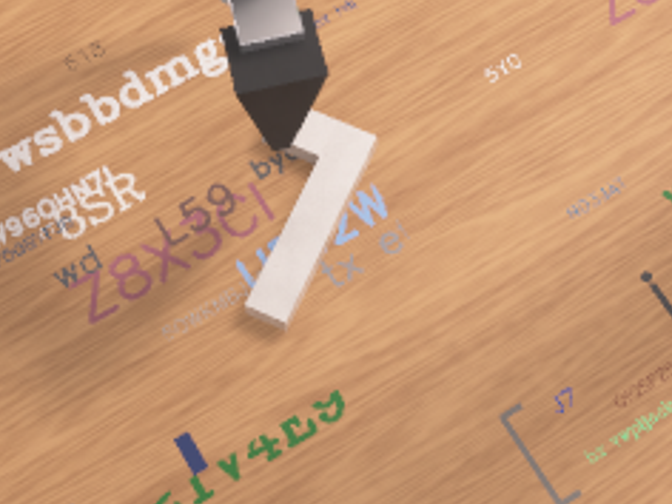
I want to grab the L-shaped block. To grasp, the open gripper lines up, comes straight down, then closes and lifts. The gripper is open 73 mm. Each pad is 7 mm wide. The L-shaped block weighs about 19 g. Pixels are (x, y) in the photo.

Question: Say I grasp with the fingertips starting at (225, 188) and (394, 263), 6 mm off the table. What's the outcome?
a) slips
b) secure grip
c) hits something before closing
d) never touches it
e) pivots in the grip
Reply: b
